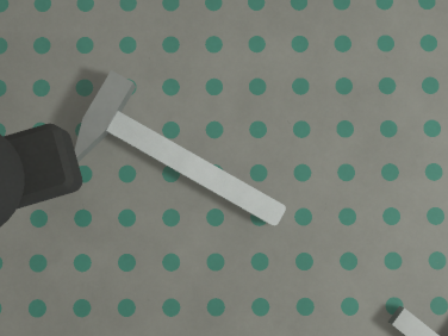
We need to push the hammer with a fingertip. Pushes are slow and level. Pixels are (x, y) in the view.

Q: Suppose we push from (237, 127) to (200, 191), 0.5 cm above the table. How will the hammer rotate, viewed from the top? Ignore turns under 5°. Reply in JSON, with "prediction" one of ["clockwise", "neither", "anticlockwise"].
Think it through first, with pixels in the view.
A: In the view, it goes mostly down.
The center of mass is at (114, 118).
The push's line passes right of the center of mass.
Pushing down, right of the center of mass, turns it clockwise.
Answer: {"prediction": "clockwise"}
